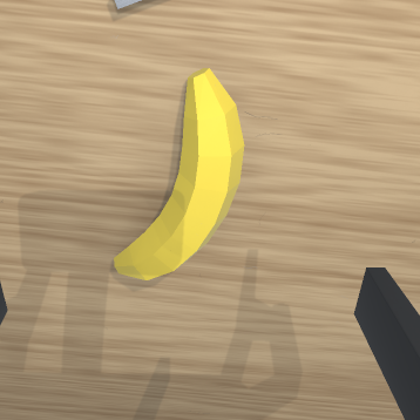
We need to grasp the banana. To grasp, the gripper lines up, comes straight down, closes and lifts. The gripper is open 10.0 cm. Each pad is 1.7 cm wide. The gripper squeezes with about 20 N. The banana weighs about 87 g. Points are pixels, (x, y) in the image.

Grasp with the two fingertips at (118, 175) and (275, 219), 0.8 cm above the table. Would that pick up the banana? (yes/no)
yes
